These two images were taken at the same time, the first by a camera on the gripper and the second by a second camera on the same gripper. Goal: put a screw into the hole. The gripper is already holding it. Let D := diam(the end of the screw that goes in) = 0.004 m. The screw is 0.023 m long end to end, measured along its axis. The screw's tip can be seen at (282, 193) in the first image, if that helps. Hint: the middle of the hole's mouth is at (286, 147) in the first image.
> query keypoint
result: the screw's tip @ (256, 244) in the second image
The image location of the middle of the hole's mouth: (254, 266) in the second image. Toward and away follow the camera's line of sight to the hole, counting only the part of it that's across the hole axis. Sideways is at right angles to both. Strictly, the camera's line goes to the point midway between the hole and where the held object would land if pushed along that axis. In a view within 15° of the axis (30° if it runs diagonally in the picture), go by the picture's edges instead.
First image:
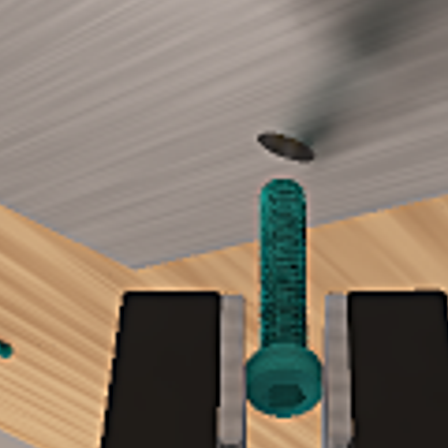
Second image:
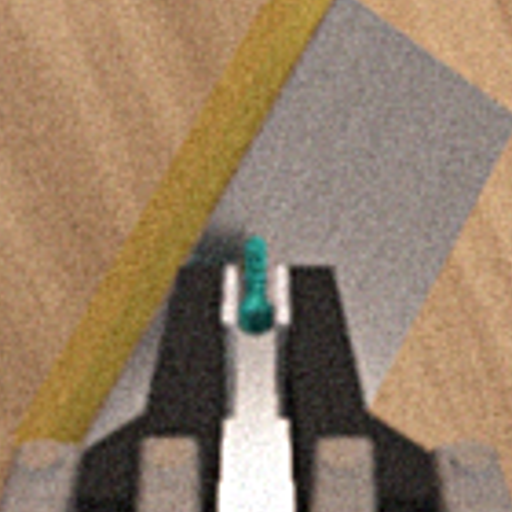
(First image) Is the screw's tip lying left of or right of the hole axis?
right

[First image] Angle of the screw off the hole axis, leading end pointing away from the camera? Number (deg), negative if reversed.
28

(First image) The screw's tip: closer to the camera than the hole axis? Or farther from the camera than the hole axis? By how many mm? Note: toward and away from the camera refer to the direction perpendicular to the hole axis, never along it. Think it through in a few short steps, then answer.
The first image: leading end at (282, 193), hole at (286, 147)
The second image: leading end at (256, 244), hole at (254, 266)
Let g be the gap along the axis, d the offset away from the first image's camera, and s the offset to the right in the first image
s ≈ 1.0 mm
In the first image it looks 3.8 mm out along the axis: 0.94 g + 0.35 d = 3.8
In the second image it looks -3.7 mm across the axis (down is positive): -0.94 d + 0.33 s = -3.7
Solving: g = 2.4 mm, d = 4.3 mm
Final answer: farther, 4.3 mm
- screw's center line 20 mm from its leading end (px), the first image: (284, 368)
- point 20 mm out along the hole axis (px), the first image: (209, 362)
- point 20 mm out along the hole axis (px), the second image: (292, 283)
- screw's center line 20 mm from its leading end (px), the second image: (256, 311)
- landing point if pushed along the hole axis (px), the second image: (251, 243)
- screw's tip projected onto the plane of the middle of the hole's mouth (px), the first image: (291, 167)

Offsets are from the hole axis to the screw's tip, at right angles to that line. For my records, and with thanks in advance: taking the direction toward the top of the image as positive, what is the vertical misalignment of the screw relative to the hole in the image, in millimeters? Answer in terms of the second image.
+3.8 mm
